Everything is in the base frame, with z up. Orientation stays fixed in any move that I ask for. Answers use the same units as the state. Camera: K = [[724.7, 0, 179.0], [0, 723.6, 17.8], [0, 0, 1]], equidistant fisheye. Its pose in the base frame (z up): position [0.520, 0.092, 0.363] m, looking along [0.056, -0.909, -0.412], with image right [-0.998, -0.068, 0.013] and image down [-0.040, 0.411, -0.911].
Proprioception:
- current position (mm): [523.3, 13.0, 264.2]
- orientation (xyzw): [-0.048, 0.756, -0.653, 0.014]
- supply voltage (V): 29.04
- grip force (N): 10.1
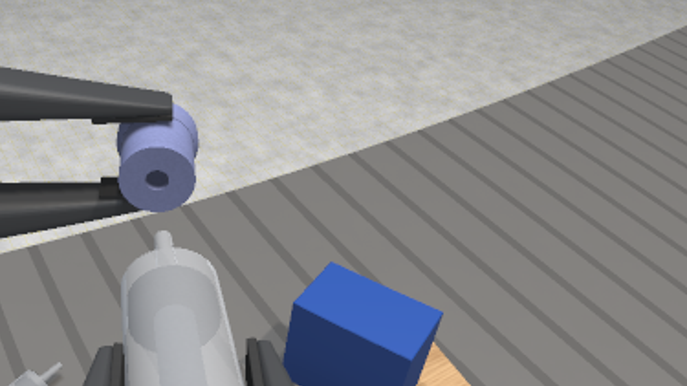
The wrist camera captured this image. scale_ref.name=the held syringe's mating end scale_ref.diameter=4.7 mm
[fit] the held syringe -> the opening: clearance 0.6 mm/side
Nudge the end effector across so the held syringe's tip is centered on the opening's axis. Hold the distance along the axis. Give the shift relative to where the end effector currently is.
[1.4, -0.1, 2.7]
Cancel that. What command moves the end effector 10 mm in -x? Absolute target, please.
[513.3, 13.0, 264.2]
